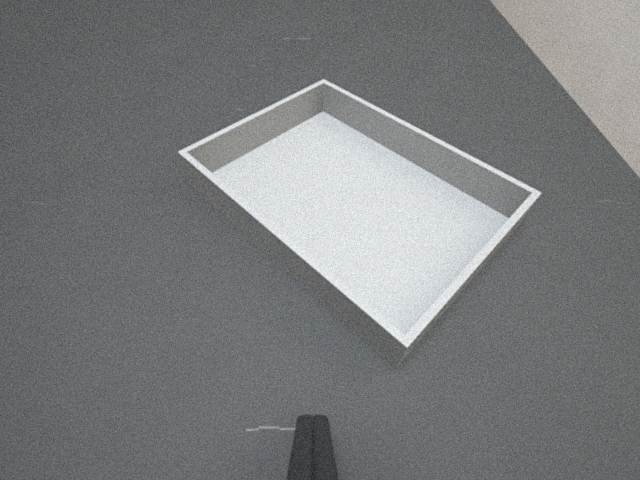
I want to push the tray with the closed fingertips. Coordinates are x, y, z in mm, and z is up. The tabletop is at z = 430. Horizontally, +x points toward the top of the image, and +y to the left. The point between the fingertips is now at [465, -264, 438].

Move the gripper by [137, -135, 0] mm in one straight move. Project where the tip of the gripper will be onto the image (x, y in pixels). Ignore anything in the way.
[518, 194]

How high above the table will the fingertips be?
8 mm

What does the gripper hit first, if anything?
The tray

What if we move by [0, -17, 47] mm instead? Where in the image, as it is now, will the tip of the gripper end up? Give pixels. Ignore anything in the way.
[366, 387]

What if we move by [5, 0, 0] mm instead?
[312, 407]

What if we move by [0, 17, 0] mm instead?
[272, 418]

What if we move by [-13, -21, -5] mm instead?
[363, 455]
